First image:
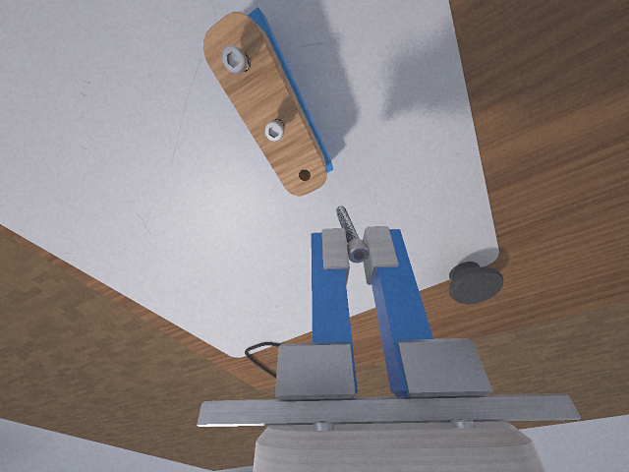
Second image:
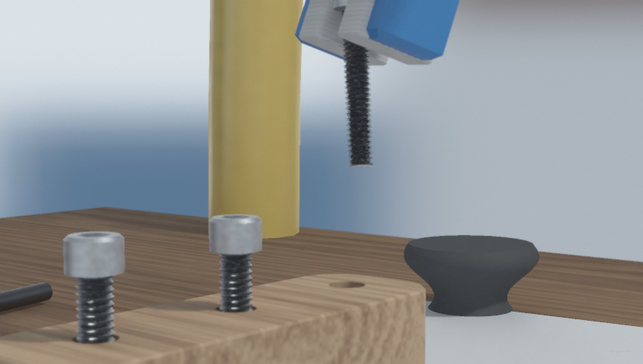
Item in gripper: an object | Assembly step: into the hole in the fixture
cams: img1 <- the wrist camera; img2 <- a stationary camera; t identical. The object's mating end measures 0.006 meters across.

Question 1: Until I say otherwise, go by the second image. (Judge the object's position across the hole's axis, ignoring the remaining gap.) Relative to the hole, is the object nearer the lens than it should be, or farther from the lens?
Farther
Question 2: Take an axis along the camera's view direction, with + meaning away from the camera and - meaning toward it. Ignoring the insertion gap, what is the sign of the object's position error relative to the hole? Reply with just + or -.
+
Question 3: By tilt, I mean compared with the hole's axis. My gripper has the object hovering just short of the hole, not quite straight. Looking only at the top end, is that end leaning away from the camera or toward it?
Away from the camera.
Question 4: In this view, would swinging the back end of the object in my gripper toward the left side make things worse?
Yes
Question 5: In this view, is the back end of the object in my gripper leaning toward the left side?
Yes
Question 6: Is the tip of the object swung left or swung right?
It's swung right.
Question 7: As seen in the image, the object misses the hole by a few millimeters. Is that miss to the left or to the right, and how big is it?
To the right, 3.0 mm
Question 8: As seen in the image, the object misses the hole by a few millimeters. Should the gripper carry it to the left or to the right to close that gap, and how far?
To the left, 3.0 mm
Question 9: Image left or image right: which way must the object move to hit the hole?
Image left
